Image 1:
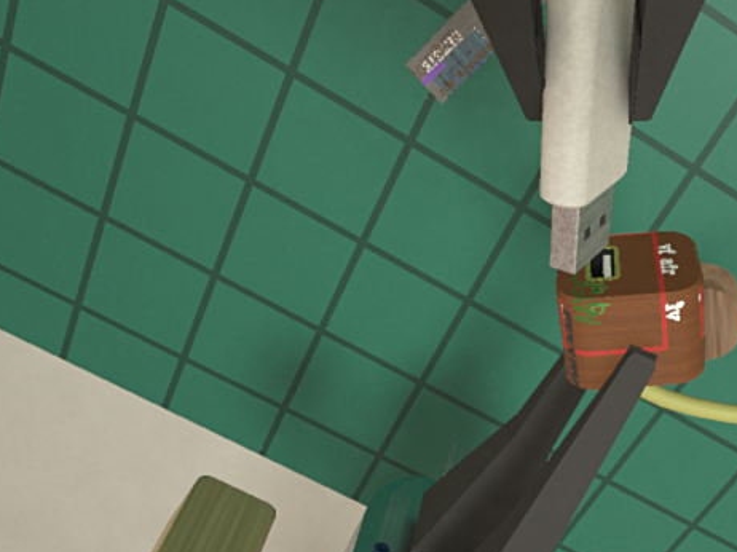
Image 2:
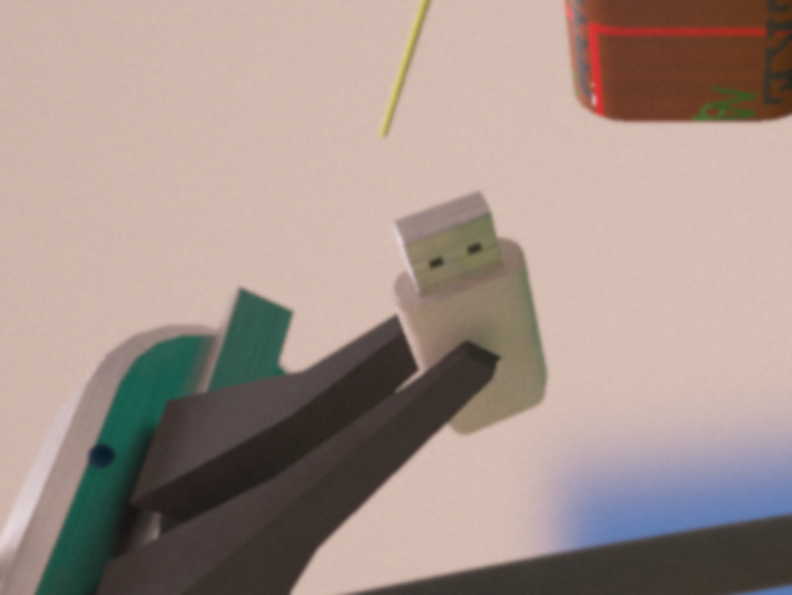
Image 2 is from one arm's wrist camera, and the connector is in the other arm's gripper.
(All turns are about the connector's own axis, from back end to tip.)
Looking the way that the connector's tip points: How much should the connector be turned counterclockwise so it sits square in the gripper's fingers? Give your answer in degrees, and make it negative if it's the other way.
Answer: 27
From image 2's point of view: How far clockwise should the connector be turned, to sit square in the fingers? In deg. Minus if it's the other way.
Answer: 27
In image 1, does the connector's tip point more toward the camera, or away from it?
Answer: away
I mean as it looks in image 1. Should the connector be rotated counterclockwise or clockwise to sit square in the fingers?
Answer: counterclockwise
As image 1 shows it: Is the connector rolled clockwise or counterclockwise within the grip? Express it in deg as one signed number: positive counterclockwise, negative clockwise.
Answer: -27
